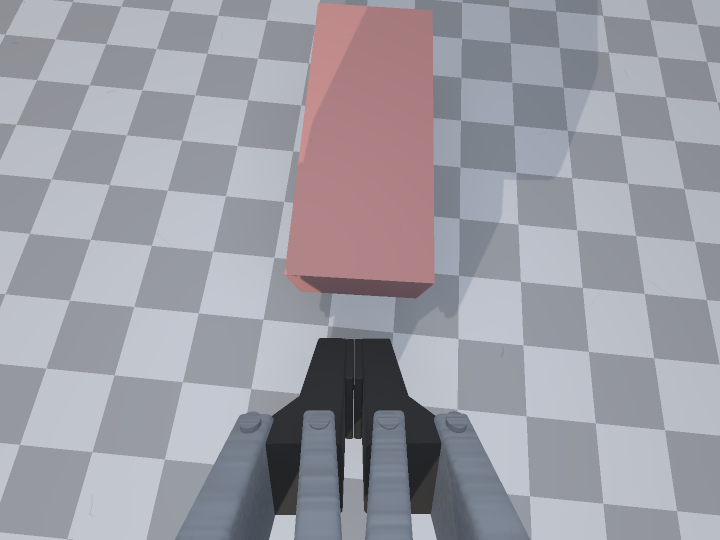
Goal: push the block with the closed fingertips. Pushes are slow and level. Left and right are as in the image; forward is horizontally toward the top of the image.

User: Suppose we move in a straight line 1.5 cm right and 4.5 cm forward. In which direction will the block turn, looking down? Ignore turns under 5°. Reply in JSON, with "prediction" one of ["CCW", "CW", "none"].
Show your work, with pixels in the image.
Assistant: The push goes from (354, 366) to (392, 244).
In the image, it goes mostly up.
The center of mass is at (366, 149). Projected to the push's height, it's at (366, 158).
The push's line passes right of the center of mass.
Pushing up, right of the center of mass, turns it counterclockwise.
Answer: {"prediction": "CCW"}

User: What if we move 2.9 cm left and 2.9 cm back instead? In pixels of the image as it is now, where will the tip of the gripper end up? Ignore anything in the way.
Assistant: (264, 462)

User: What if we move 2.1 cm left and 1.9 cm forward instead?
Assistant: (297, 313)
